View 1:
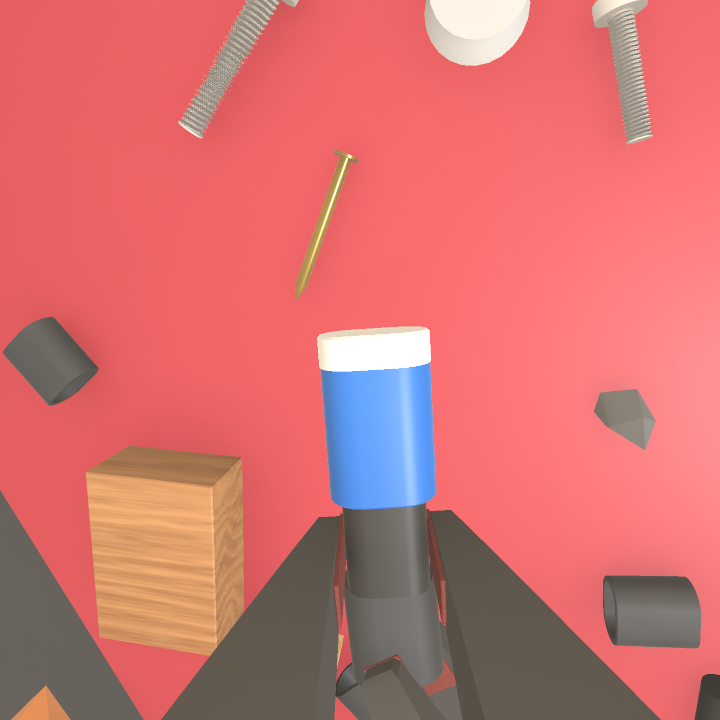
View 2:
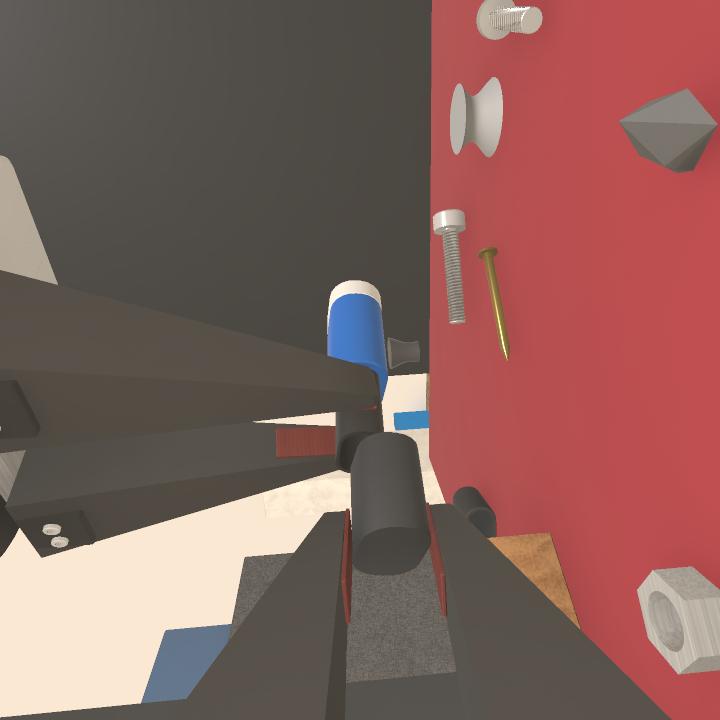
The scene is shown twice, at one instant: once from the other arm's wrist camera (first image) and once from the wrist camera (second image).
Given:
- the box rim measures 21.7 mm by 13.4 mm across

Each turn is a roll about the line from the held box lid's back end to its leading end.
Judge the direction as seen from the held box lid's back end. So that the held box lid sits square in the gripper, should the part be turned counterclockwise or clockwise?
Counterclockwise
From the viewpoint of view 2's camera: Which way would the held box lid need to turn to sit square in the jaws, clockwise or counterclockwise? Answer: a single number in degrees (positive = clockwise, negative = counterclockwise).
-16.3
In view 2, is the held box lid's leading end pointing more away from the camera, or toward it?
Away
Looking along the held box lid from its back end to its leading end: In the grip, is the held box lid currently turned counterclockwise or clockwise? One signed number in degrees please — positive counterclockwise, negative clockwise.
-16.3
